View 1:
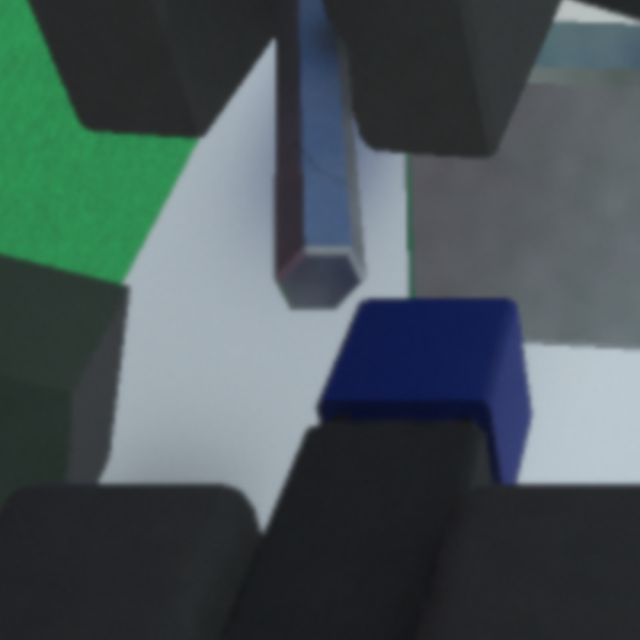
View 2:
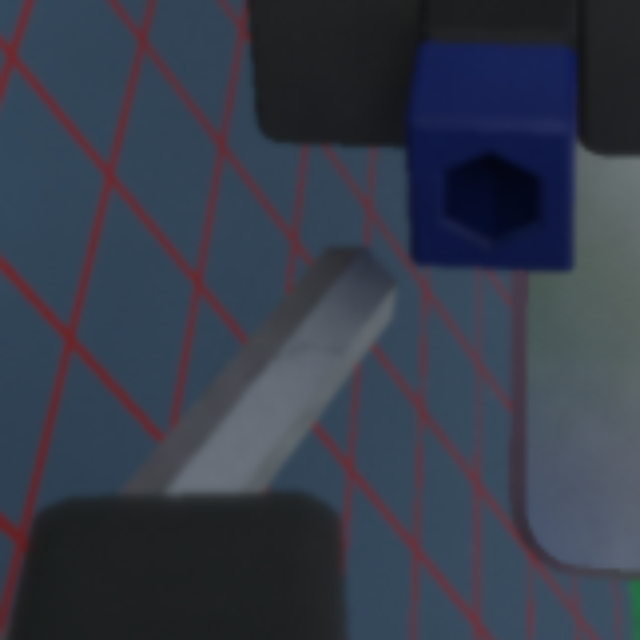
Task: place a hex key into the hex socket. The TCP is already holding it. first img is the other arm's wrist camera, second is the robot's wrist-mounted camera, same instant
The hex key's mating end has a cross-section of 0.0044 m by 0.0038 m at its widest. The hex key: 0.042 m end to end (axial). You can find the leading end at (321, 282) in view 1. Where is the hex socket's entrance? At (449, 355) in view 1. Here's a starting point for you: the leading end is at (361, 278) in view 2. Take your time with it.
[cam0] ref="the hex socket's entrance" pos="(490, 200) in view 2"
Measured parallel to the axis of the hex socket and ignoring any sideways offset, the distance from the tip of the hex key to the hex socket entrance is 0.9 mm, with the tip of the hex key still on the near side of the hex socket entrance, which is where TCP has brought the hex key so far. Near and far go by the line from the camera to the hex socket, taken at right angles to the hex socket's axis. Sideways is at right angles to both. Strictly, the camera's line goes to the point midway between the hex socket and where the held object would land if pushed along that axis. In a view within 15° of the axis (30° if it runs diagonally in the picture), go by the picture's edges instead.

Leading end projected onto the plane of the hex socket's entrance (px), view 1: (314, 295)
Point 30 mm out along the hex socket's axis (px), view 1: (556, 15)
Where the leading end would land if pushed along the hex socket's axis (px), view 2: (364, 265)

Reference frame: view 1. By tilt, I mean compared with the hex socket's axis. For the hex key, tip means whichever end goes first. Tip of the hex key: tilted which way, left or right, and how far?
18° to the right

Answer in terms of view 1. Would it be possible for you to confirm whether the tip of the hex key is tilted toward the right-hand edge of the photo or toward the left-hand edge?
It is tilted toward the right-hand edge.

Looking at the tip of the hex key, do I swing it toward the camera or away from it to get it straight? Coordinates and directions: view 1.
Away
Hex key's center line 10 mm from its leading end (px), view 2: (247, 422)
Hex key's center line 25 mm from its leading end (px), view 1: (311, 29)

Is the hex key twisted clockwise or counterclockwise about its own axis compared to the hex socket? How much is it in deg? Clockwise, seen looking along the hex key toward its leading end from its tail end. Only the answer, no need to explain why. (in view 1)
Clockwise, 11 deg

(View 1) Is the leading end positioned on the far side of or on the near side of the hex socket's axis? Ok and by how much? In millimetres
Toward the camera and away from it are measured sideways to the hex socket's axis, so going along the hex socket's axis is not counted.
Near side, 1 mm

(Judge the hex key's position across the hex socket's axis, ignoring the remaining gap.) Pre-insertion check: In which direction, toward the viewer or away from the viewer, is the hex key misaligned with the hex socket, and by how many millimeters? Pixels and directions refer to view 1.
Toward the viewer, 1 mm
